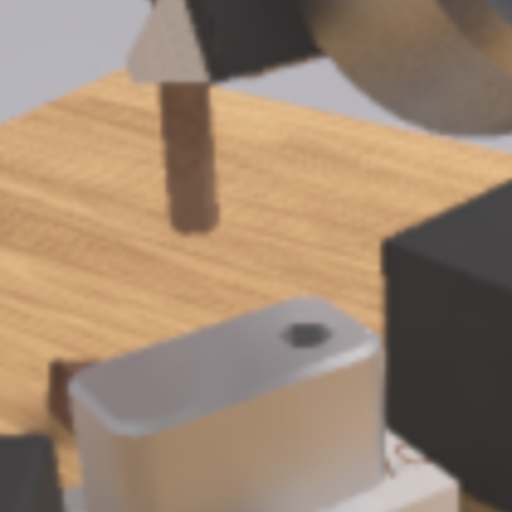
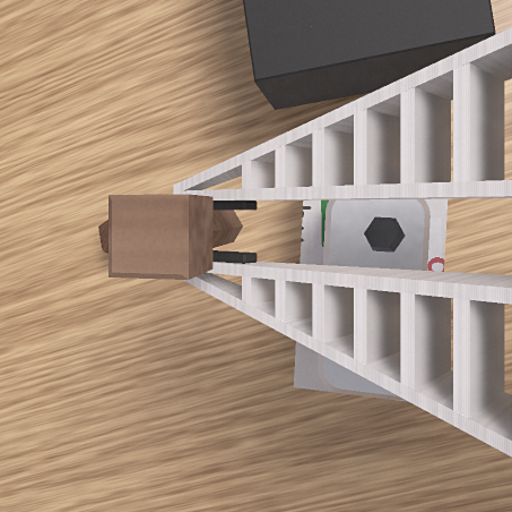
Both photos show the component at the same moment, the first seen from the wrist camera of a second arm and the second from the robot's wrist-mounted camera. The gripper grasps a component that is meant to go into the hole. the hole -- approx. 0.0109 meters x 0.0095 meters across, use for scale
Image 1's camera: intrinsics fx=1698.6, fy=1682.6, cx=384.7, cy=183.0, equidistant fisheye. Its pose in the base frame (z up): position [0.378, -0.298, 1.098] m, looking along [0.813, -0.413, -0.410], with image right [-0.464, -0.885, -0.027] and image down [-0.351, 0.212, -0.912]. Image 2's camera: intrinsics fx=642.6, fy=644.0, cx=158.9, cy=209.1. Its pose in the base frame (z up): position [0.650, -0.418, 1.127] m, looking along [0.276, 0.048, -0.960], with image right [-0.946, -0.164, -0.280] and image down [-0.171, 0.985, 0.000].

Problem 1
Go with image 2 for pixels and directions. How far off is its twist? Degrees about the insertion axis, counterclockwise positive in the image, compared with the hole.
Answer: +3
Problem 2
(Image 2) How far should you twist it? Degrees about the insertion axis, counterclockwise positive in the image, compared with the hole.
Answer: -3
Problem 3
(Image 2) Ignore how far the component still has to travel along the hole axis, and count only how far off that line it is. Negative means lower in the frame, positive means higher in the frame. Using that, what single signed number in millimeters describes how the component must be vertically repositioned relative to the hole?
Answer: -2.2 mm
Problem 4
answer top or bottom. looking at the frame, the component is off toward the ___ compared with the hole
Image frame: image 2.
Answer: top
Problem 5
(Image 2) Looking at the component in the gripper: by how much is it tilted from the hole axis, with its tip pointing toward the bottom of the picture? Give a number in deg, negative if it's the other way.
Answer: 0
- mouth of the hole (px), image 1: (306, 334)
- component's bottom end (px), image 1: (194, 226)
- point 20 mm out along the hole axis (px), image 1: (301, 242)
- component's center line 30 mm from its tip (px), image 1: (184, 93)
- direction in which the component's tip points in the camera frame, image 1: [0.03, 0.91, 0.41]
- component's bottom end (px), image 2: (224, 226)
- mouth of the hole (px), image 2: (384, 234)
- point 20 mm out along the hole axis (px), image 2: (388, 237)
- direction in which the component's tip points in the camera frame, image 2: [0.28, 0.00, 0.96]
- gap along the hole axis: 6.9 mm
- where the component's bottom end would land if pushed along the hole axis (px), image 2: (229, 225)
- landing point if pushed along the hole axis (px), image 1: (197, 255)
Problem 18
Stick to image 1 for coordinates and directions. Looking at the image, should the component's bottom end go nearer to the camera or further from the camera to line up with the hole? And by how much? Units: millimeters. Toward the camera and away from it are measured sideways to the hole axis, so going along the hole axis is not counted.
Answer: nearer, 38.2 mm
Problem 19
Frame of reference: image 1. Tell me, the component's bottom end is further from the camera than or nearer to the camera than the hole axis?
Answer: further
